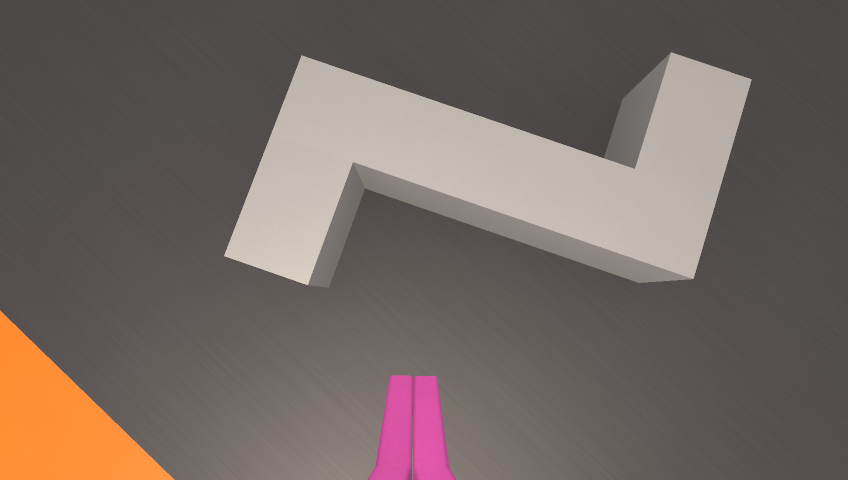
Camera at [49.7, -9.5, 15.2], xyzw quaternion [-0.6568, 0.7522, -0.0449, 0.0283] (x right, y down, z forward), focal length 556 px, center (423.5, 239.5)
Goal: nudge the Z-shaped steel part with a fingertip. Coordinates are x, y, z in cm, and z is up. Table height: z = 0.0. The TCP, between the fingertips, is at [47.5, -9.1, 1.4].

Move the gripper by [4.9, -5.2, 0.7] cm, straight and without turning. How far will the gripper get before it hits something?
About 4.3 cm

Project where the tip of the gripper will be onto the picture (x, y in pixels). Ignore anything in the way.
[598, 164]

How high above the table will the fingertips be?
2.0 cm

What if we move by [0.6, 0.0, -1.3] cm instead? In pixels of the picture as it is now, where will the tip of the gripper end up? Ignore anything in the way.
[410, 364]

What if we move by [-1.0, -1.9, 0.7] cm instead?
[501, 431]

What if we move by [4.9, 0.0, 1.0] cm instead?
[384, 186]

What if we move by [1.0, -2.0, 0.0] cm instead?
[490, 340]

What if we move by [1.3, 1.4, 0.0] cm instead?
[350, 346]
